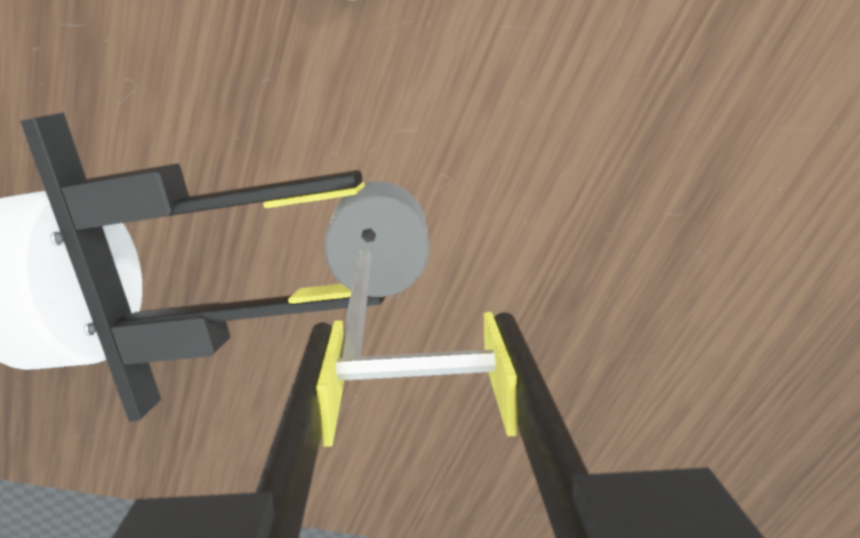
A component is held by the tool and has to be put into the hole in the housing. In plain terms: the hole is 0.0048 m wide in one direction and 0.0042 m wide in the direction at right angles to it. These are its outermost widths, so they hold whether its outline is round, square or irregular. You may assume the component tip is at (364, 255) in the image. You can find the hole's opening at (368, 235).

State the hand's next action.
Twist the component 7.6 degrees counterclockwise, as seen from its back end. Then guide it straight in.
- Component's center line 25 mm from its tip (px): (360, 283)
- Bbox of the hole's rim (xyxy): [360, 228, 375, 242]
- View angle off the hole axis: 14.3 degrees
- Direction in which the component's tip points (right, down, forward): [-0.02, -0.33, 0.94]
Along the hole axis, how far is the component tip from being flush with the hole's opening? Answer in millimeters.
Can't tell exactly from nearly end-on: roughly 7 to 30 mm. A side view would settle it.
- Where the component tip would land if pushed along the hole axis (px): (367, 234)
